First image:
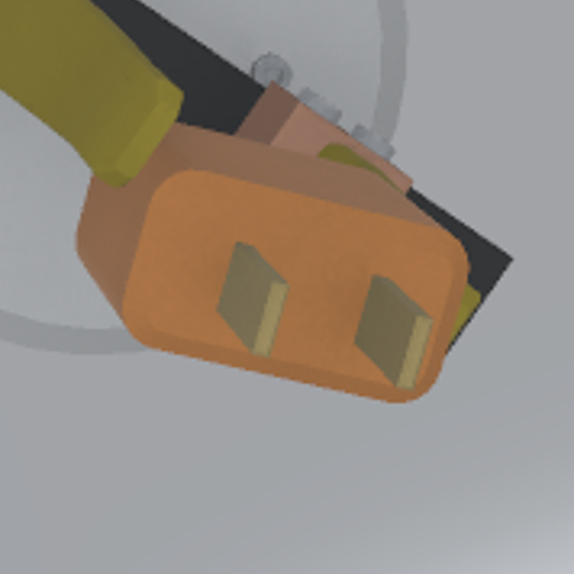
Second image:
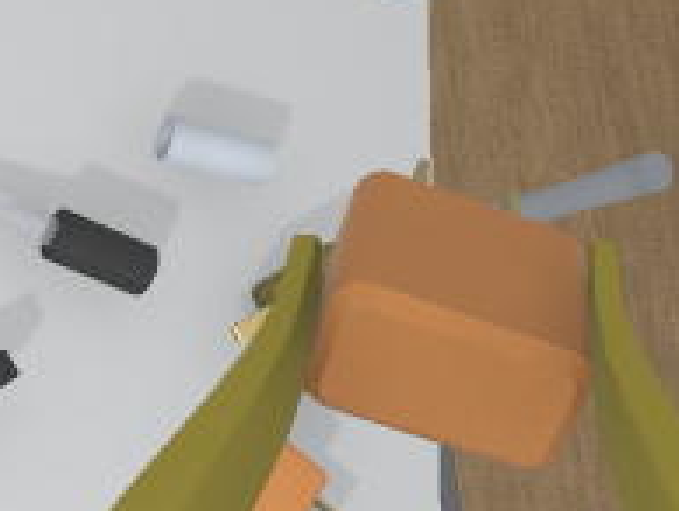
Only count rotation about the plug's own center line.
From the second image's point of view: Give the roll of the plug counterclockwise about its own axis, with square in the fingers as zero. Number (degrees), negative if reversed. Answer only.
-20
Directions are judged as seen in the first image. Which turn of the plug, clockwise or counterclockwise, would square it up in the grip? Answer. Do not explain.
clockwise
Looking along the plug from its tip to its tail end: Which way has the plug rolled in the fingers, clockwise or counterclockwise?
counterclockwise
